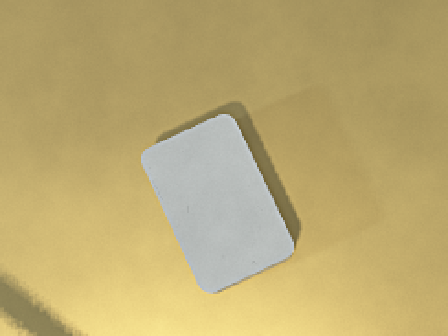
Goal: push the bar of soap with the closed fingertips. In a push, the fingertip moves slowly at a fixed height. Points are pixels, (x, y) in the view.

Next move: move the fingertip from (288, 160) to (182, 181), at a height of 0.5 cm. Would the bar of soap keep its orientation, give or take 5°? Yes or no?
No
